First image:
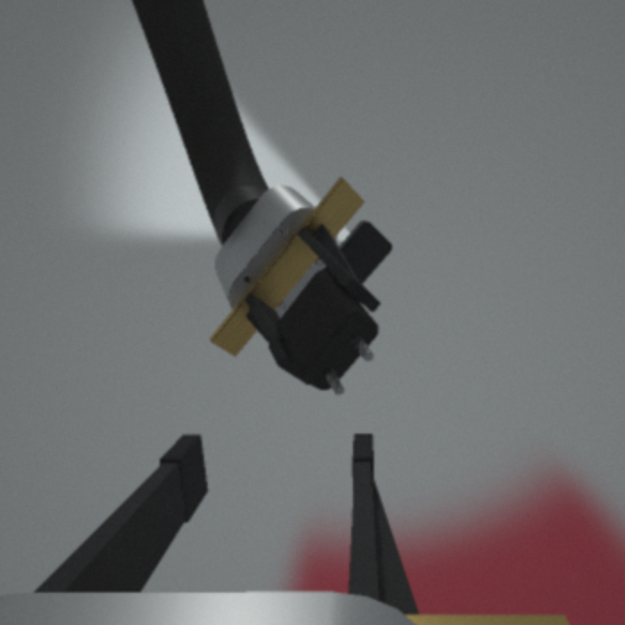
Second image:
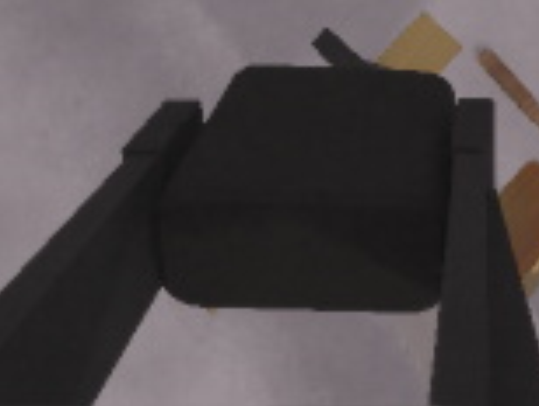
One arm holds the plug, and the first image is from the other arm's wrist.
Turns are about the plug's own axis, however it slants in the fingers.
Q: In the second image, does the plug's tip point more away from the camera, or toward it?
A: away
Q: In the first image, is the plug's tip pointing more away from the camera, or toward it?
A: toward
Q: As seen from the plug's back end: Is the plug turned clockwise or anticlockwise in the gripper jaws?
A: clockwise
